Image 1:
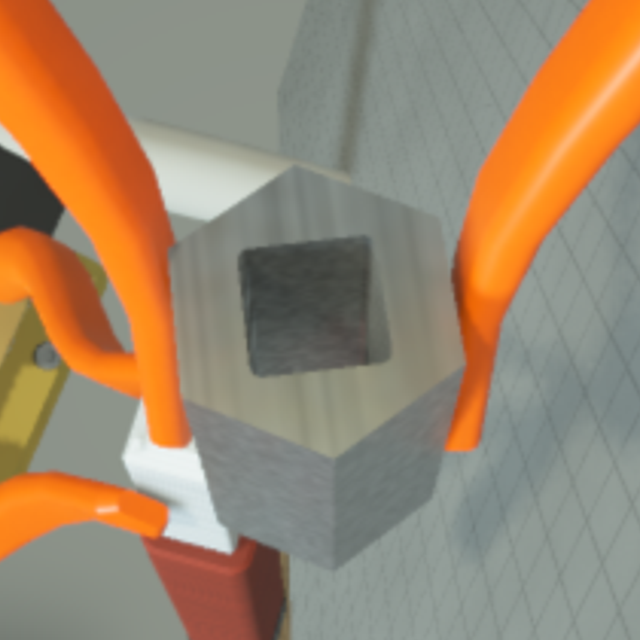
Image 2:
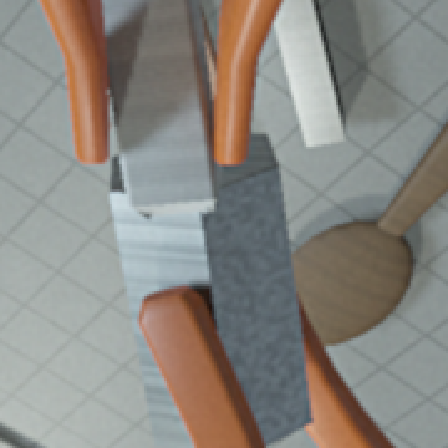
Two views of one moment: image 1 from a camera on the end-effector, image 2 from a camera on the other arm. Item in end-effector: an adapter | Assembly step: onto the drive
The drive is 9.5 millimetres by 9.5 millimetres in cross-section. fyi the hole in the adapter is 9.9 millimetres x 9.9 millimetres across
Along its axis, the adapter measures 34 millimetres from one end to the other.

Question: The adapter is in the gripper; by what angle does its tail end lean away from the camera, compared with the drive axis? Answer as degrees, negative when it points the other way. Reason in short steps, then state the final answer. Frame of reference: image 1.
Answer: Leading end at (317, 453)
30 mm back along its center line: (314, 326)
If it were straight, that would be at (318, 330)
The difference has a component of 4.7 px farther from the camera
At about 12.82 px/mm, that's 4.7 / 12.82 = 0.4 mm
Its tail end leans asin(0.4 / 30) = 1° that way, so its leading end points closer to the camera
Answer: 1

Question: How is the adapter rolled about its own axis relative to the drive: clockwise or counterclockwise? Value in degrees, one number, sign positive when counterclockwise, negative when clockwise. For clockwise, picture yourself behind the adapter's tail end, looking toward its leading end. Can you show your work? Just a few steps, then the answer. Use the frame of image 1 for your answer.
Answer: Across its leading end, its midline runs from (212, 466) to (422, 440)
Matched to the drive, that would run from (216, 427) to (420, 479)
So it's rolled about 22° counterclockwise
Answer: 22

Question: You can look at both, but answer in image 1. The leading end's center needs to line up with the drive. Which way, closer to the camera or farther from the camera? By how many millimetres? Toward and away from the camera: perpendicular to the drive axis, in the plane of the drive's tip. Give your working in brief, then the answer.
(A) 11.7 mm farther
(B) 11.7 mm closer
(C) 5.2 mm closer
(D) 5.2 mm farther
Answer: Image 1: leading end at (317, 453), drive at (182, 421)
Image 2: leading end at (191, 160), drive at (179, 202)
Let g be the gap along the axis, d the offset away from image 1's camera, and s the offset to the right in image 1
s ≈ 12.0 mm
In image 1 it looks -6.3 mm out along the axis: 0.33 g + 0.93 d - 0.13 s = -6.3
In image 2 it looks -4.8 mm out along the axis: 0.92 g + 0.21 d - 0.33 s = -4.8
Solving: g = 0.3 mm, d = -5.2 mm
Answer: D

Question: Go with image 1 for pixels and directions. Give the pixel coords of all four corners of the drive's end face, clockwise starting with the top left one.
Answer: (155, 373), (233, 393), (210, 470), (130, 448)

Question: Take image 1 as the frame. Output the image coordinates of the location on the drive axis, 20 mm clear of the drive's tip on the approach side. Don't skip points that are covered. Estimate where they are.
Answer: (160, 341)

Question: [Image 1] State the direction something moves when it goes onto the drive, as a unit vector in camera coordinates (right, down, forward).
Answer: [0.01, 0.37, 0.93]

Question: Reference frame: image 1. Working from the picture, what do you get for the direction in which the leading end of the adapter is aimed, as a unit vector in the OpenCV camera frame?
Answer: [0.02, 0.38, 0.92]

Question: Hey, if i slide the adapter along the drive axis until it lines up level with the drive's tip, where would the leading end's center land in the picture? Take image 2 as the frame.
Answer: (191, 157)

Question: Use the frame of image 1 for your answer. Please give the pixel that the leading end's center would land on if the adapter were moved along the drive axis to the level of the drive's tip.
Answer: (317, 454)

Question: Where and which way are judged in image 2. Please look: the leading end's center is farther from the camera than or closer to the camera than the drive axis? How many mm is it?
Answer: Farther, 12.9 mm

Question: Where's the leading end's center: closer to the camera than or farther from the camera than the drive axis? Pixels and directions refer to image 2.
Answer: Farther
